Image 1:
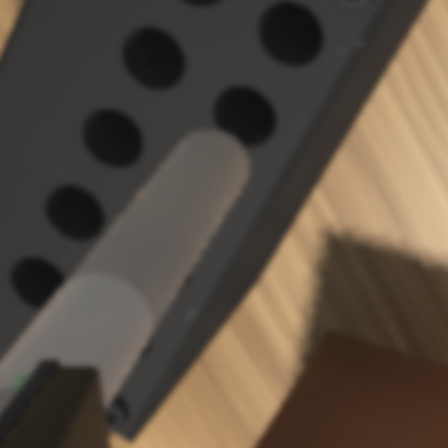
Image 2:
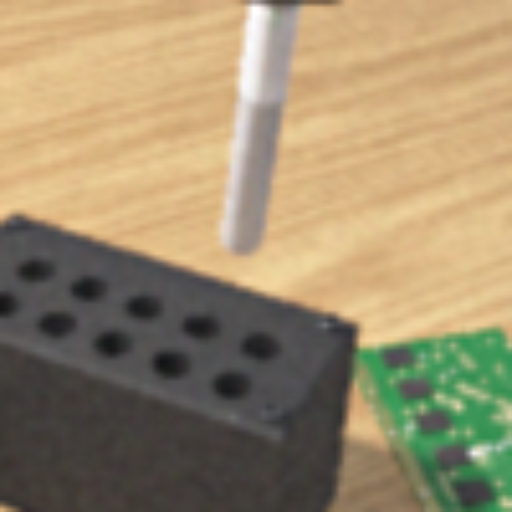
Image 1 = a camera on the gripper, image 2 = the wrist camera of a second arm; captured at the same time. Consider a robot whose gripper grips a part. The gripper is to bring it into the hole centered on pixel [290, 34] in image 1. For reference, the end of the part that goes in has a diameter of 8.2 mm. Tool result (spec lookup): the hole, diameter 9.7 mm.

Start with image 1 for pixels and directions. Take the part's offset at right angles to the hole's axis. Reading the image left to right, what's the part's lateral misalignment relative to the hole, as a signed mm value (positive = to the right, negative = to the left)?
+7 mm

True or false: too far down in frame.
True

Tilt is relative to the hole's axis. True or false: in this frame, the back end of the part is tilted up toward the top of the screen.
True

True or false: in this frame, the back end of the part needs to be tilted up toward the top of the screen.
False

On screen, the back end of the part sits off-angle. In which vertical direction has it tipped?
Up

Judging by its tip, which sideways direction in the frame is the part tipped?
Left

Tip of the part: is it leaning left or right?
Left.

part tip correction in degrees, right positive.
8
